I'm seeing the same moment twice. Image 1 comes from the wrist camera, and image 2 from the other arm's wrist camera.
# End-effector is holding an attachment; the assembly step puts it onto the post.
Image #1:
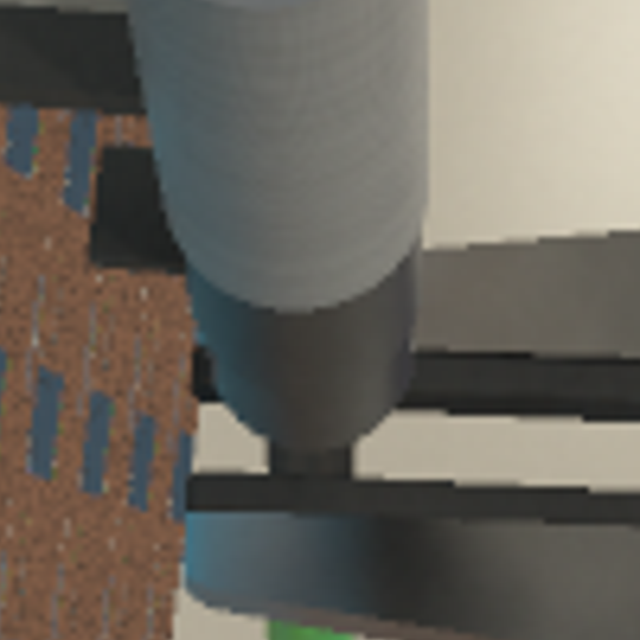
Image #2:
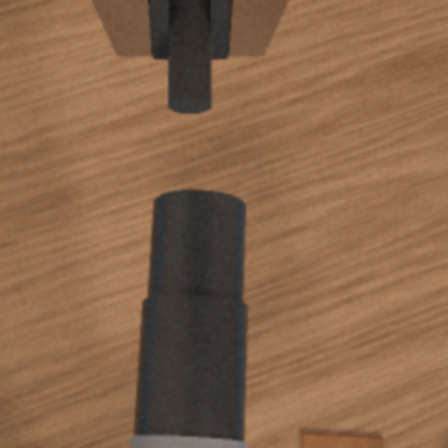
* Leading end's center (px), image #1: [312, 352]
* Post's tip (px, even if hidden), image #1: [311, 388]
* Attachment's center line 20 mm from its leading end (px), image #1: [299, 217]
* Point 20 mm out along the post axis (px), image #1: [311, 282]
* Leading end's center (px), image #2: [199, 201]
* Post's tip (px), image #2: [189, 106]
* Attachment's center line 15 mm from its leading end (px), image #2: [193, 341]
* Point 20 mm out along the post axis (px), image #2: [189, 279]
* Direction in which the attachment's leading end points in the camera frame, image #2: [0.05, -0.91, 0.41]
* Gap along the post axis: 11.4 mm
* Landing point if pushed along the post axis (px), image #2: [199, 105]
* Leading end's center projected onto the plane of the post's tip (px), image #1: [312, 409]
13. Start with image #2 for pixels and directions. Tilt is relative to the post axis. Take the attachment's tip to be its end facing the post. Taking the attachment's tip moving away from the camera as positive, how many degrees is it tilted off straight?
-2°
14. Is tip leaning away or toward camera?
toward
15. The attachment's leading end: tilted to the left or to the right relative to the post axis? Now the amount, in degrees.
Right, 3 degrees
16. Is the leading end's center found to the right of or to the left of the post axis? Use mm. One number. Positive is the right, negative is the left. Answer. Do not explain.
1.1
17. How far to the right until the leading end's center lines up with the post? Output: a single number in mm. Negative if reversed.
-1.1
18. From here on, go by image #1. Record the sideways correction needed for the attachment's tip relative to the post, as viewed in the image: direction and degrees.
Left, 2°
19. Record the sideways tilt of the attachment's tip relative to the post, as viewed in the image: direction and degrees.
Right, 2°
